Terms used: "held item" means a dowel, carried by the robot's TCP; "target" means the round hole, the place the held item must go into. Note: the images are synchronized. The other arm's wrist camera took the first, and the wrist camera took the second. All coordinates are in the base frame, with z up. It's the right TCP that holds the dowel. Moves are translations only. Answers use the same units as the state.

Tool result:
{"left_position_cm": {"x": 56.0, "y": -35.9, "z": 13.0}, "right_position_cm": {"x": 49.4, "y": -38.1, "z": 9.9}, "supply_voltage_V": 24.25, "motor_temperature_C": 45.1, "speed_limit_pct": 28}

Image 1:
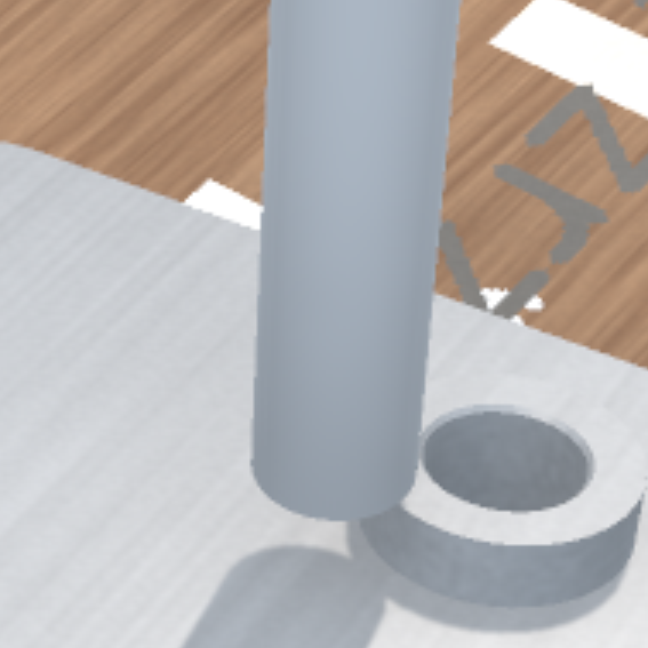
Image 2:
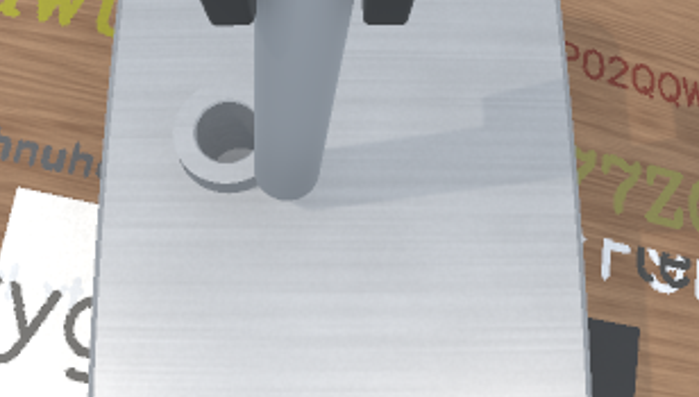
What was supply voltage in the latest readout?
24.25 V
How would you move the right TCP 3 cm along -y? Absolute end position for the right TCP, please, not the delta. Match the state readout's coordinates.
{"x": 49.4, "y": -41.1, "z": 9.9}
